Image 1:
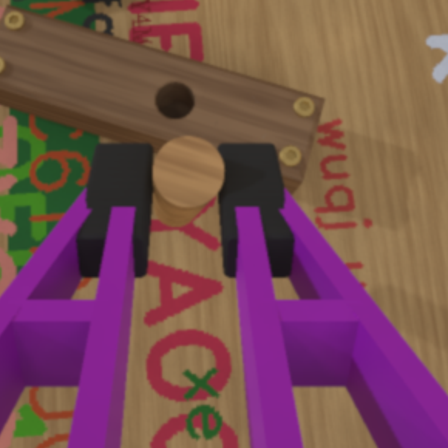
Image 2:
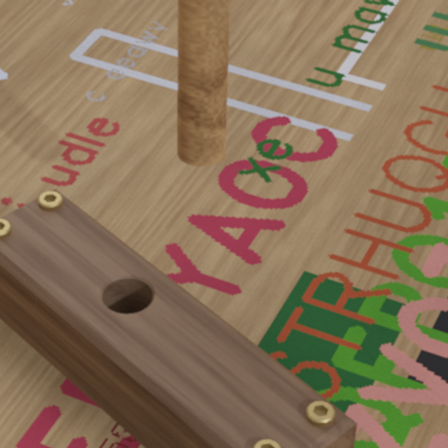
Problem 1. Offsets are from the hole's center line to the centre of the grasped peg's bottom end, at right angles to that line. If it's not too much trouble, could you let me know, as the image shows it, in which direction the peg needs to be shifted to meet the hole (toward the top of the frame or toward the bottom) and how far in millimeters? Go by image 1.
Toward the top of the frame, 34 mm

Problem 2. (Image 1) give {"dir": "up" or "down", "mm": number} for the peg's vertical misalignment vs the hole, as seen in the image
{"dir": "down", "mm": 34}

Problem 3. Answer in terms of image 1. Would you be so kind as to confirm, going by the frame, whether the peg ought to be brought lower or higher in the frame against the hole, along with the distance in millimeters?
Higher, 34 mm

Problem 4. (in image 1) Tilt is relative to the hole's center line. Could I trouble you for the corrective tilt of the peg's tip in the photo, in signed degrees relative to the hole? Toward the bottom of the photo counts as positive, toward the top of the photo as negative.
+5°

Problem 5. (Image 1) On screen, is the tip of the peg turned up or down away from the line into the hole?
up

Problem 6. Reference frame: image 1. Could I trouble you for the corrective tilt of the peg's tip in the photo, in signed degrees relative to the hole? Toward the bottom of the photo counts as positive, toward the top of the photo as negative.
+5°

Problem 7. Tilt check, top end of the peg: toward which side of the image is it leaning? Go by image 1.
Right

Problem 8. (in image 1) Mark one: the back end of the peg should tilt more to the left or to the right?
left

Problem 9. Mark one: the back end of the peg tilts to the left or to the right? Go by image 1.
right
